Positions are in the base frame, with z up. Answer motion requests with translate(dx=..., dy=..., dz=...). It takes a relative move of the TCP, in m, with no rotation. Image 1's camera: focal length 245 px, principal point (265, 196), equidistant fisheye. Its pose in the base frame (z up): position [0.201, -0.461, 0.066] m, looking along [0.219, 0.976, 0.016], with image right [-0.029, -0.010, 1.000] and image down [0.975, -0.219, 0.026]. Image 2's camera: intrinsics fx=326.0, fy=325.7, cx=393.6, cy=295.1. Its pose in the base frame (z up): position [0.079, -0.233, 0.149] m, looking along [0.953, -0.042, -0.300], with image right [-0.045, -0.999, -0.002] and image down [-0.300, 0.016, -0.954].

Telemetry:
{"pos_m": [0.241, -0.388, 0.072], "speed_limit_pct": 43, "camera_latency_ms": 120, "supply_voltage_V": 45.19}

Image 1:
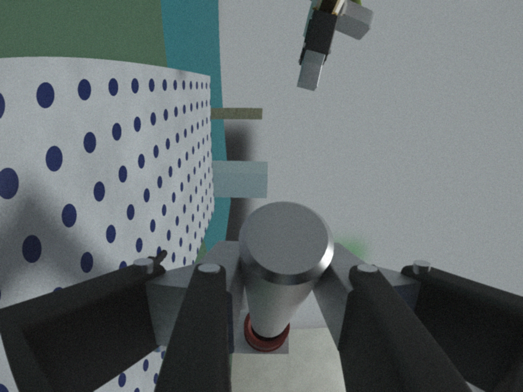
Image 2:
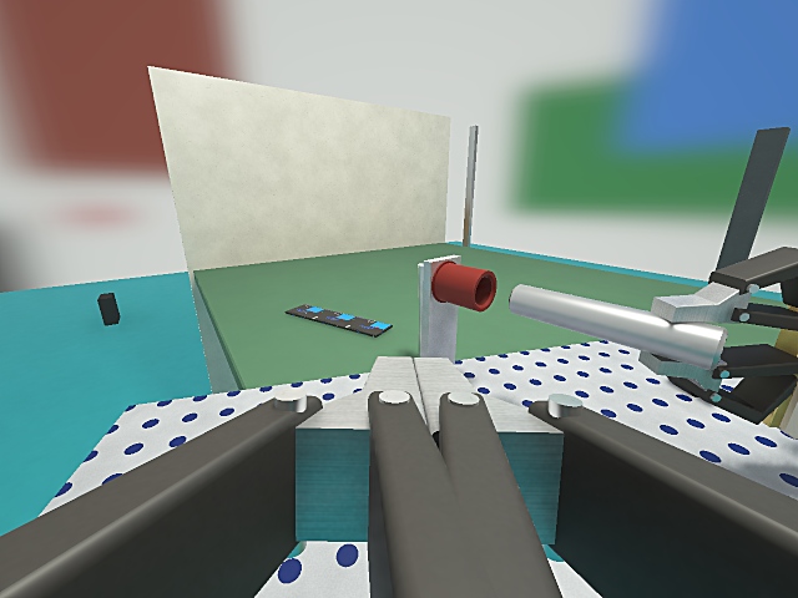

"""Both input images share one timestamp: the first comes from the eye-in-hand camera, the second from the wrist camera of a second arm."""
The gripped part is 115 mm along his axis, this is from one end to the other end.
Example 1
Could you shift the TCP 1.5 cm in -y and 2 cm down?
translate(dx=0.000, dy=-0.015, dz=-0.020)

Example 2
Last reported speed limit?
43%
